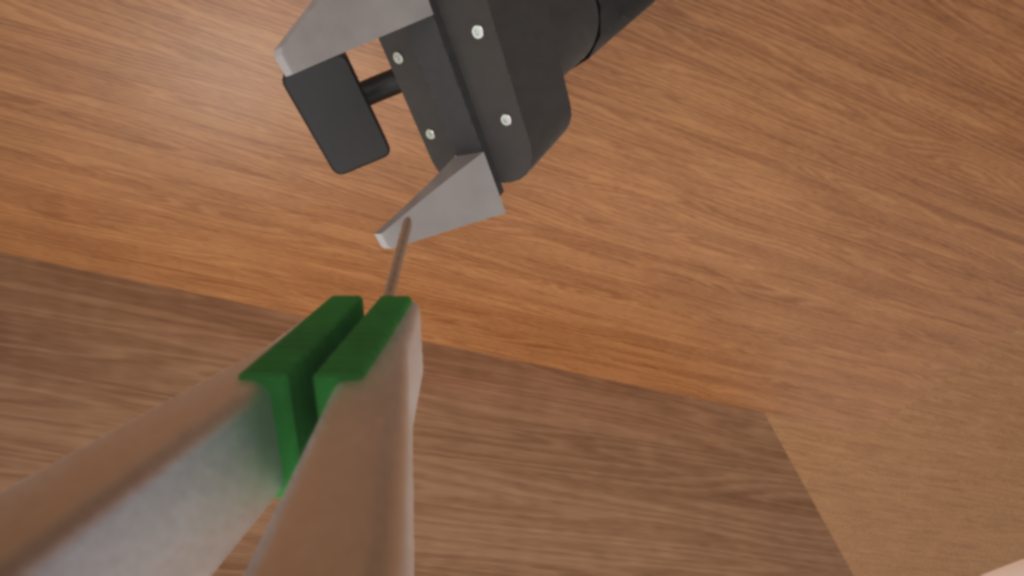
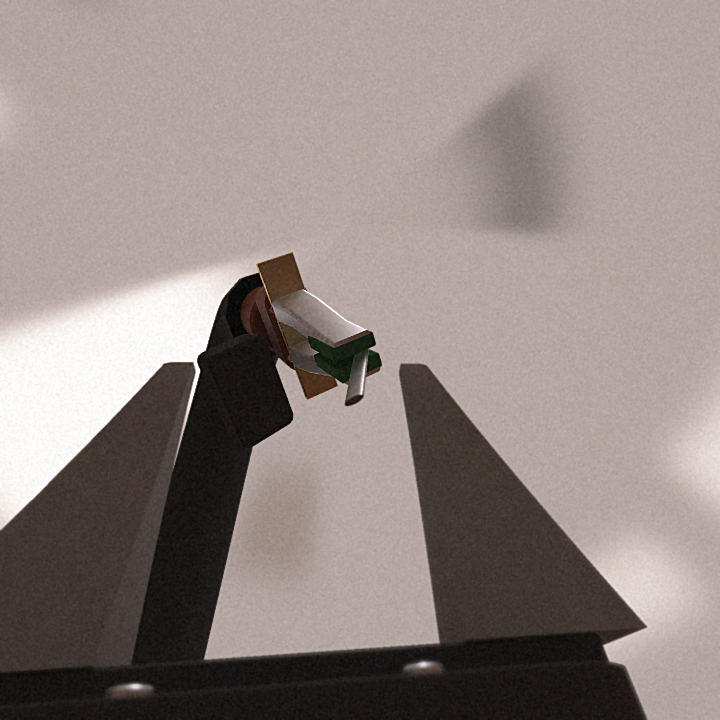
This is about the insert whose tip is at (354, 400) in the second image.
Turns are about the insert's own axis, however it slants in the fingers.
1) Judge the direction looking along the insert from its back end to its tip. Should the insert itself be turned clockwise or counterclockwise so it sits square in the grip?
Counterclockwise
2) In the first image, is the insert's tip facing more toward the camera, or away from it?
Away
